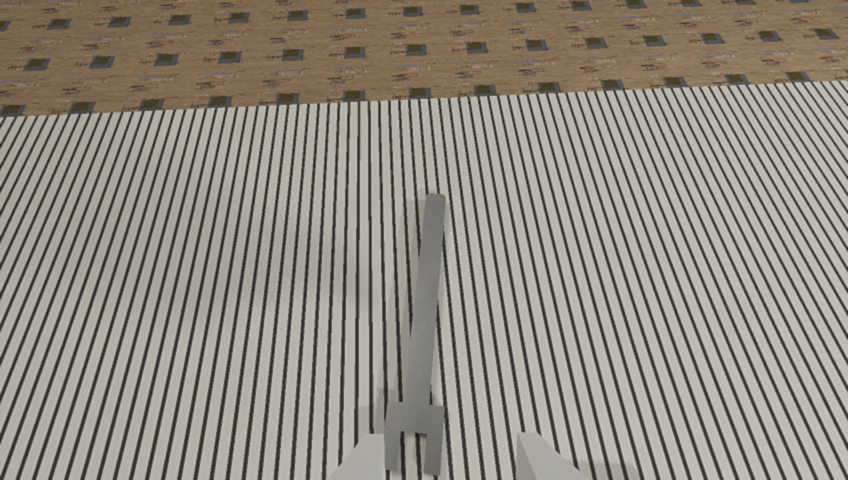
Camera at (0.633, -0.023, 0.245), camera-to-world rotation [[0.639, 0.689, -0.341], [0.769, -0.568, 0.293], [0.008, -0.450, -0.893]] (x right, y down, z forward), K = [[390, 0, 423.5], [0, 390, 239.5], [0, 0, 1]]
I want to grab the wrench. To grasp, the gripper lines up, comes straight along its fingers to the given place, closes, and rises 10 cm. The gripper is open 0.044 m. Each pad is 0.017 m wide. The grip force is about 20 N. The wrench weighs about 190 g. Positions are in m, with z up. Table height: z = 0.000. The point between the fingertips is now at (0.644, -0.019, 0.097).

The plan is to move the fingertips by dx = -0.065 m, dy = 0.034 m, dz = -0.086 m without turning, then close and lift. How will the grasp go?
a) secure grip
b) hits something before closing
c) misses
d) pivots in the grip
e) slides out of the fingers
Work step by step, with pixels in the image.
Open fingertips: (376, 316) and (448, 315)
Their height above the table: 0.011 m
Way in: clear.
The fingers overlap it by 0.003 m from their tips.
Width at the pads: 0.014 m
Once gripped, the pads press on it about 5° from head-on.
Weight: about 190 g
Center of mass: (423, 325)
The pads can hold that.
Answer: a
